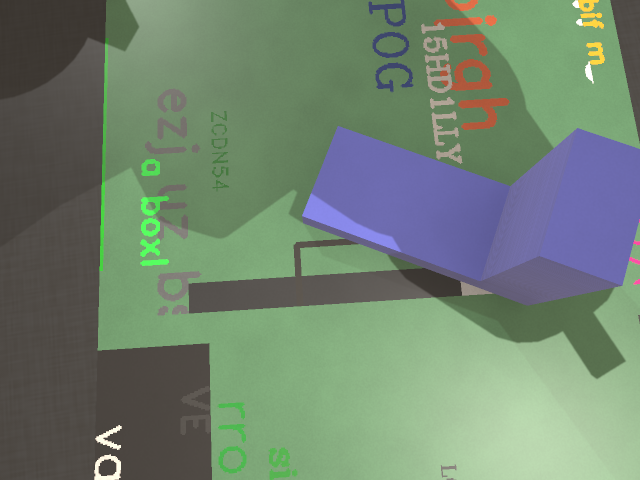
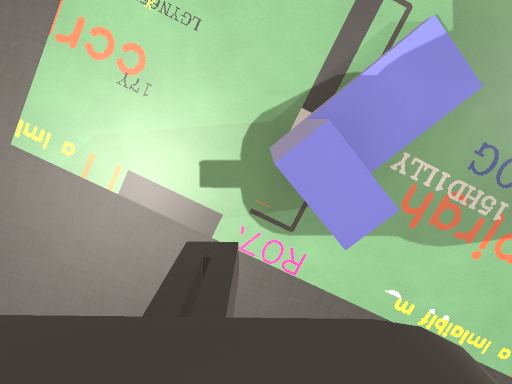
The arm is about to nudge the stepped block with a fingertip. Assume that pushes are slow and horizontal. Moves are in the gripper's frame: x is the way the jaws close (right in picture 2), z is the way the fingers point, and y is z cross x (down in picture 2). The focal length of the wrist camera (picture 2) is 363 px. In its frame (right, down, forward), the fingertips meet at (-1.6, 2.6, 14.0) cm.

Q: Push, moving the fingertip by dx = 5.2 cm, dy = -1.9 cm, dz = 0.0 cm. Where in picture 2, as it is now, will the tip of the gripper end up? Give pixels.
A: (351, 210)

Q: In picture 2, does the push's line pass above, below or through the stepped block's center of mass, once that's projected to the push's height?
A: Below it

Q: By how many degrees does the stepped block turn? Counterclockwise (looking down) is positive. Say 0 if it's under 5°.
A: 17

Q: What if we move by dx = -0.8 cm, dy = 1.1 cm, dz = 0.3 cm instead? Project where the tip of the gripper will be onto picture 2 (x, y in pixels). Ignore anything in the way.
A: (194, 281)

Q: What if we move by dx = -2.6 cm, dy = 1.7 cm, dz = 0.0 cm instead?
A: (148, 299)

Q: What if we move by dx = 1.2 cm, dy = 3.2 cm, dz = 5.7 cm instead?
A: (249, 275)

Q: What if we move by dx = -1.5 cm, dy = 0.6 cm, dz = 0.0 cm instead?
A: (173, 271)

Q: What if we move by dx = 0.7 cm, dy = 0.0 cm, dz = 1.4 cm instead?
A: (233, 246)

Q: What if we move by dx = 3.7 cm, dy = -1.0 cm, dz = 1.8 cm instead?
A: (305, 220)

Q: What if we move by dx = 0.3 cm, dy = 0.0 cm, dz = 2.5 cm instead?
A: (227, 237)
